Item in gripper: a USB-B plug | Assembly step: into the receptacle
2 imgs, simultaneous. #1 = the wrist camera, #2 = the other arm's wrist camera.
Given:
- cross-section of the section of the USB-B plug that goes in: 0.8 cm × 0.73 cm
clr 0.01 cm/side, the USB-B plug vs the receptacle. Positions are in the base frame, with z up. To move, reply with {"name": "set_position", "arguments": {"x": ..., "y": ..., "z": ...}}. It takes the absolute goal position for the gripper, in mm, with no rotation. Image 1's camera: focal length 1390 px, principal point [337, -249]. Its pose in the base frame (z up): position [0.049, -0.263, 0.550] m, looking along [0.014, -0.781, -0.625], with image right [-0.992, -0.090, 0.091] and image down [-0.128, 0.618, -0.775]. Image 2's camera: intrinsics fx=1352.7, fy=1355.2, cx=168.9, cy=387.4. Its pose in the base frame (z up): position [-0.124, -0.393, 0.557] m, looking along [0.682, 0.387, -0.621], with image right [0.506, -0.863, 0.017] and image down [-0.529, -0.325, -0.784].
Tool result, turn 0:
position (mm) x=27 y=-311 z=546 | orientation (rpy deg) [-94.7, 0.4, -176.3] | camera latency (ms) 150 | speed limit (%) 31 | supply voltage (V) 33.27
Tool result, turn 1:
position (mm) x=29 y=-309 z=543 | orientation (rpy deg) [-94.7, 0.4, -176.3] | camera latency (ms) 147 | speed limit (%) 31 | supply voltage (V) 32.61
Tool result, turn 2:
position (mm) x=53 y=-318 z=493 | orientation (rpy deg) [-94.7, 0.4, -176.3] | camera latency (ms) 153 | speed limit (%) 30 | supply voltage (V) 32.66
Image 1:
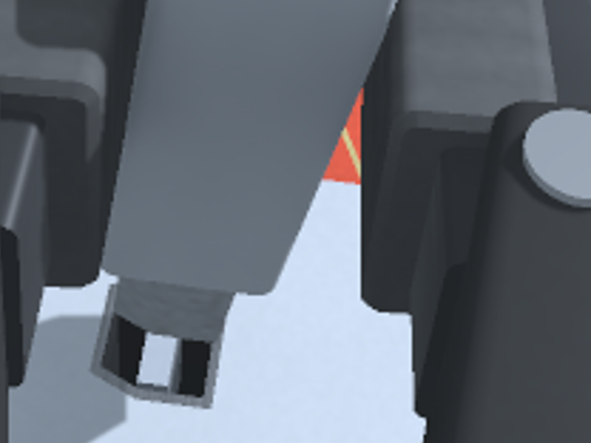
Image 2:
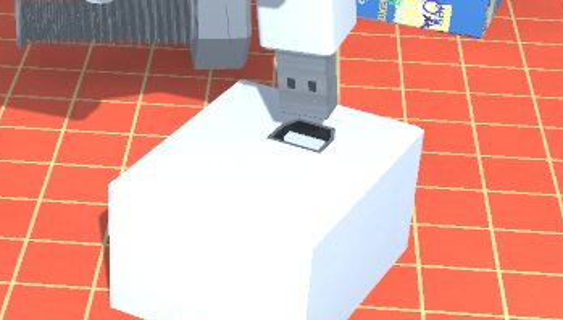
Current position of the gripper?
x=53 y=-318 z=493
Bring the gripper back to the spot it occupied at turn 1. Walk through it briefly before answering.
Now at x=53 y=-318 z=493
Move by x=-24 y=9 z=50
x: 53 - 24 = 29
y: -318 + 9 = -309
z: 493 + 50 = 543
=> {"name": "set_position", "arguments": {"x": 29, "y": -309, "z": 543}}
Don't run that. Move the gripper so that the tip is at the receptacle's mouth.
{"name": "set_position", "arguments": {"x": 53, "y": -317, "z": 487}}
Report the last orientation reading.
[-94.7, 0.4, -176.3]
